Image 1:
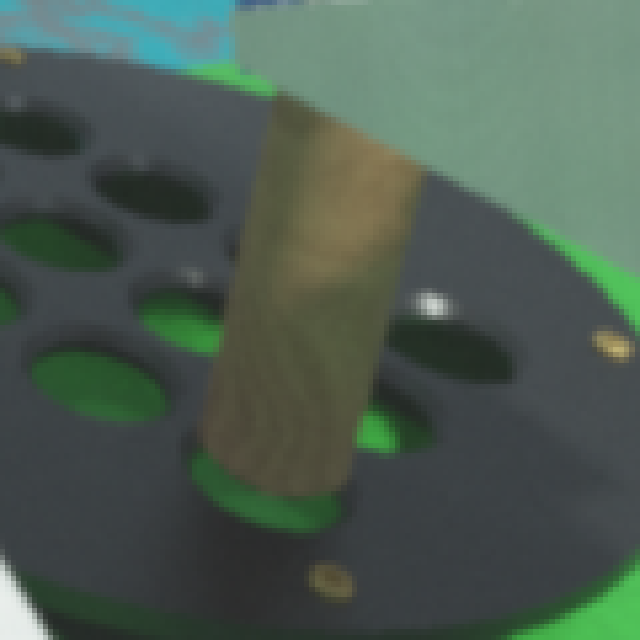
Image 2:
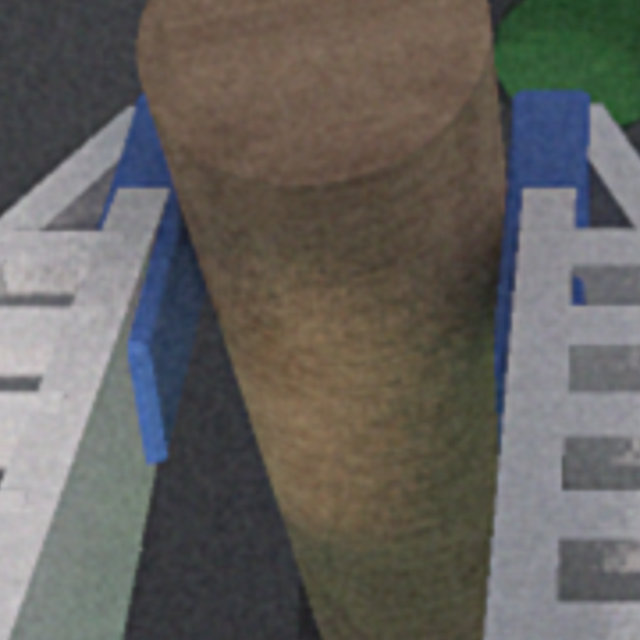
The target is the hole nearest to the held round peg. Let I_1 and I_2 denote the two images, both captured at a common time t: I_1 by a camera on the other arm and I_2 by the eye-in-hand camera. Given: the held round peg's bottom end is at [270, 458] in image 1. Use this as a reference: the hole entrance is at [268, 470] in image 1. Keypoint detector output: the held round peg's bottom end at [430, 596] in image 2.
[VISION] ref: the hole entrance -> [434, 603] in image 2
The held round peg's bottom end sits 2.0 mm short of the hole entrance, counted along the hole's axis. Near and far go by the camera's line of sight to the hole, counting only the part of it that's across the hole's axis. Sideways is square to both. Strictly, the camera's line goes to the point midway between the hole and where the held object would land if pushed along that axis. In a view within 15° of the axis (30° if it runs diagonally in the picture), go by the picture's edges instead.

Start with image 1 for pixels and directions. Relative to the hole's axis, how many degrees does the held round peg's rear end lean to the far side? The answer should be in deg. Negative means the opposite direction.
0
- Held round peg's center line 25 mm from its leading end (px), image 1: [307, 308]
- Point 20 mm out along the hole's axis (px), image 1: [297, 352]
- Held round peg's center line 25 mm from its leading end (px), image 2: [408, 486]
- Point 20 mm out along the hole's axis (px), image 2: [416, 521]
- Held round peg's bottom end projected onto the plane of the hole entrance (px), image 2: [432, 604]
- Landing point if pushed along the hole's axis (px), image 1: [268, 470]

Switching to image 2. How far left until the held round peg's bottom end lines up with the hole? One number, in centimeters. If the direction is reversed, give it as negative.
0.0
